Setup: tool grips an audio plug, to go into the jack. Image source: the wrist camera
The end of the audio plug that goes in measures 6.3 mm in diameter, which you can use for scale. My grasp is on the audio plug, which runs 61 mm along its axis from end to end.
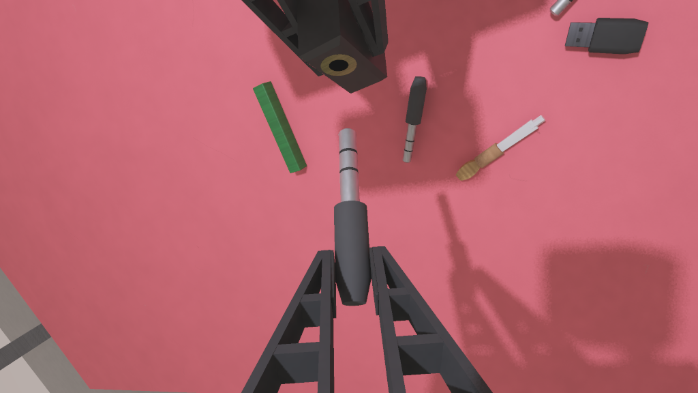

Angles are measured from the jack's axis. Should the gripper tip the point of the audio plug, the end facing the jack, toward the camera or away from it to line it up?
Toward the camera
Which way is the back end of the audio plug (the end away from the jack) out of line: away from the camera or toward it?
Toward it
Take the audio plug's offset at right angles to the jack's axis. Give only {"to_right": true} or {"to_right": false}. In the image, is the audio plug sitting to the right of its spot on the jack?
{"to_right": true}
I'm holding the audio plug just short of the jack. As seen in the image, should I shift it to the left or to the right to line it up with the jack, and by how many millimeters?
To the left, 1.4 mm
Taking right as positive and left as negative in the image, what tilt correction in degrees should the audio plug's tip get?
-2°
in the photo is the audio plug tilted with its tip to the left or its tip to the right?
right
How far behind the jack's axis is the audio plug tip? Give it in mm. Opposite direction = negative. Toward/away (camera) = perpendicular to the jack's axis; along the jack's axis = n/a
9.6
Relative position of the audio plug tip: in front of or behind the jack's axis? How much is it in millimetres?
9.6 mm behind
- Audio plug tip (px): (347, 131)
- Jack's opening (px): (338, 65)
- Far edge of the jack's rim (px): (339, 71)
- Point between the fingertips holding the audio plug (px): (352, 258)
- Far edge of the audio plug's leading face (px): (347, 135)
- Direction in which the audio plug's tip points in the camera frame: [-0.04, -0.90, 0.44]
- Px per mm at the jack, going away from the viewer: 1.7
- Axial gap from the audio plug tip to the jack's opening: 20.8 mm
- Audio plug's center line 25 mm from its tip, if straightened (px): (352, 199)
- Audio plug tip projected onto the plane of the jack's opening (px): (343, 80)
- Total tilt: 11 degrees
